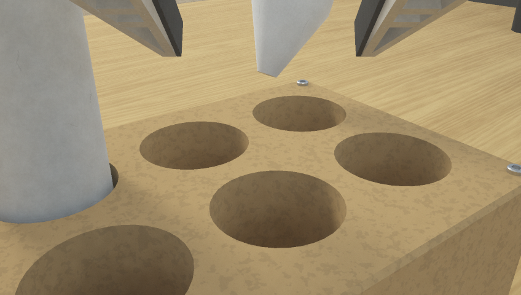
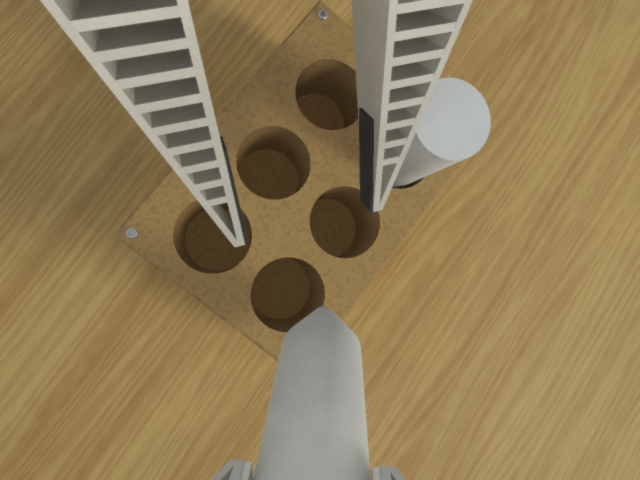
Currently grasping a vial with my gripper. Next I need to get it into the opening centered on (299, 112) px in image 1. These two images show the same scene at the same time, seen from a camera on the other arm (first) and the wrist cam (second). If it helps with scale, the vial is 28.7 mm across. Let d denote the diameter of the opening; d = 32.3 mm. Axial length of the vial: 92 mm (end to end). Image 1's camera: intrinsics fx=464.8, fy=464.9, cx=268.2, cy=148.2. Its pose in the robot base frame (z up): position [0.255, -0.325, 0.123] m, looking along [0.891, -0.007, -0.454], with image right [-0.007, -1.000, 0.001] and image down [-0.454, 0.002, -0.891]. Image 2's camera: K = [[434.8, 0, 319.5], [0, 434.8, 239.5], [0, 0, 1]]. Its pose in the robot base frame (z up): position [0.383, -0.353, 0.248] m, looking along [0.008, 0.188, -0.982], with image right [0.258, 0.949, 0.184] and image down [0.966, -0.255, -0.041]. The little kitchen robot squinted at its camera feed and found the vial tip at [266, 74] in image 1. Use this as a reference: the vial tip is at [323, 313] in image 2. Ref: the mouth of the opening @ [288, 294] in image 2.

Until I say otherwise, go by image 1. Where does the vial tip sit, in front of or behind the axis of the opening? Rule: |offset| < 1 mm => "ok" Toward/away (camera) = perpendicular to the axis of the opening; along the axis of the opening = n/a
Behind

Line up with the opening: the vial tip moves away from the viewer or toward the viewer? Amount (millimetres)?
10.0 mm toward

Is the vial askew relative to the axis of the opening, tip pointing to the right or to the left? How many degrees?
17 deg left

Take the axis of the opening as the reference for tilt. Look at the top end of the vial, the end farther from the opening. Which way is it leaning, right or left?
Right

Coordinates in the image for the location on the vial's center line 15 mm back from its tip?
[280, 33]

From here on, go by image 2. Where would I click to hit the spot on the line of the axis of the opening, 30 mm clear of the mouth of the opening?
[297, 301]

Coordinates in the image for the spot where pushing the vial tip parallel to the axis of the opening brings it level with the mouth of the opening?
[319, 310]

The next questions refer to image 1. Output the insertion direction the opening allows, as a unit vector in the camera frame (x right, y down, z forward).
[0.00, 0.89, 0.45]

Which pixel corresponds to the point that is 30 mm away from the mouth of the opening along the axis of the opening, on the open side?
[302, 24]

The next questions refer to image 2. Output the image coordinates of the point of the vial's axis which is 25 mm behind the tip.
[321, 350]

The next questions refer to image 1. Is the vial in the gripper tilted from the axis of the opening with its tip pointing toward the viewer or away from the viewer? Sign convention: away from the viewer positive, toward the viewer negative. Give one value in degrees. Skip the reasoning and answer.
-22

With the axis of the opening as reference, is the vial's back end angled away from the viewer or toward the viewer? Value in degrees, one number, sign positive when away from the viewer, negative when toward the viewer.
22

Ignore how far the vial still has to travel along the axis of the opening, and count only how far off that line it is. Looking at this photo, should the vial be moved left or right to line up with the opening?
It should be moved right.

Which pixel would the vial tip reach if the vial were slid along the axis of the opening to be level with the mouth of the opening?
[266, 101]

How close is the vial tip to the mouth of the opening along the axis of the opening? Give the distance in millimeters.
10.1 mm
